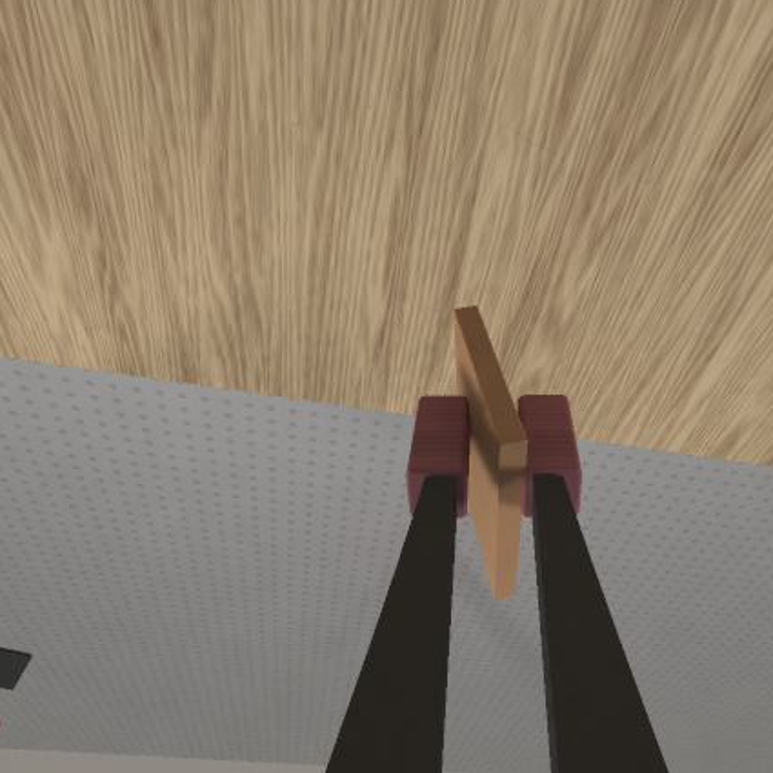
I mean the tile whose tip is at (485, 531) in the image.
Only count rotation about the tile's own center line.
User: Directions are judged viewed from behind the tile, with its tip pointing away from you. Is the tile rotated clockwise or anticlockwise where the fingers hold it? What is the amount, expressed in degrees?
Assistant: 14 deg anticlockwise

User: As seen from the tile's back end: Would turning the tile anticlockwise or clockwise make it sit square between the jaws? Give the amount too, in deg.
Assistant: 14 deg clockwise

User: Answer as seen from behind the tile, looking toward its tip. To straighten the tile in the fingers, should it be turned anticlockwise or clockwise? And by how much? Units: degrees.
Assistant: 14 deg clockwise

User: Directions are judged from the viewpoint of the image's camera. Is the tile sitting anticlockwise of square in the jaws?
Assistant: yes
